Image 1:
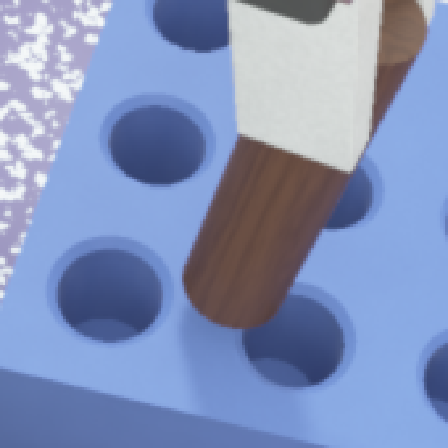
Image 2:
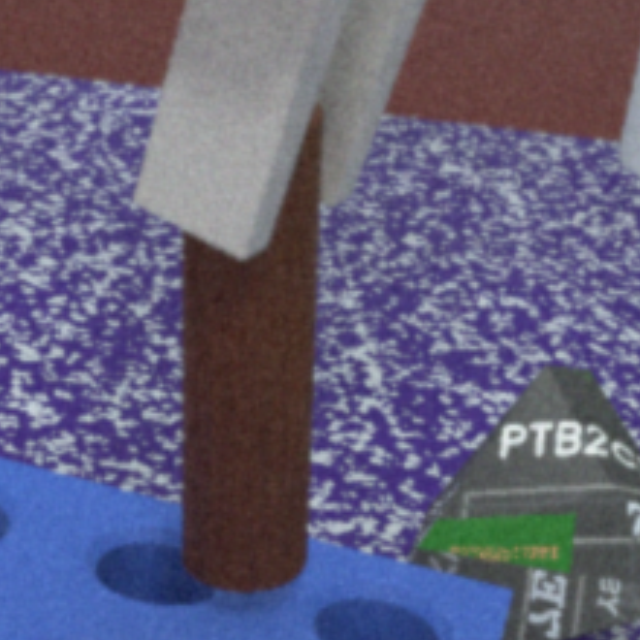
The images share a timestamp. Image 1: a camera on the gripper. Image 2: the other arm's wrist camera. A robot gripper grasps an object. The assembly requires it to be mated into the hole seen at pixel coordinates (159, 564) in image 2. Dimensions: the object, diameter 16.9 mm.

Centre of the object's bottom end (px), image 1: [233, 283]
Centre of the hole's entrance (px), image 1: [295, 336]
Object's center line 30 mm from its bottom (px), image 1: [286, 173]
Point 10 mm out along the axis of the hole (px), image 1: [306, 308]
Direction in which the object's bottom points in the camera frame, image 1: [-0.32, 0.57, 0.75]
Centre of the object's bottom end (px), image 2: [244, 555]
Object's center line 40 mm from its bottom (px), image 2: [249, 287]
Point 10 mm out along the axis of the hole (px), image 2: [168, 501]
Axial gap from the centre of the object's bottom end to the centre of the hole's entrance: 7 mm
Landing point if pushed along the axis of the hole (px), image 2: [237, 597]
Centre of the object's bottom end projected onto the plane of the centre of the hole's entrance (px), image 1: [228, 302]

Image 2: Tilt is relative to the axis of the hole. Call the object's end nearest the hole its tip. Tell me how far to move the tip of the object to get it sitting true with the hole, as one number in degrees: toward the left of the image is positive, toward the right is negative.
7°

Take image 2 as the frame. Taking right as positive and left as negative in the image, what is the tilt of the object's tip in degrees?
7°

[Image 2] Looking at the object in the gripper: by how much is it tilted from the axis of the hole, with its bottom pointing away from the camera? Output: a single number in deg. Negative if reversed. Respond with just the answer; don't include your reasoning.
4

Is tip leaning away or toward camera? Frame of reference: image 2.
away

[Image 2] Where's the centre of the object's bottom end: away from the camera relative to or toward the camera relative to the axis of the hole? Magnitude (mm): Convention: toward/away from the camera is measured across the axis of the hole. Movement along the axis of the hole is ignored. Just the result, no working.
Toward, 5 mm

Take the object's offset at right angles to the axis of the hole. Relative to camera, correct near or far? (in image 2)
Far
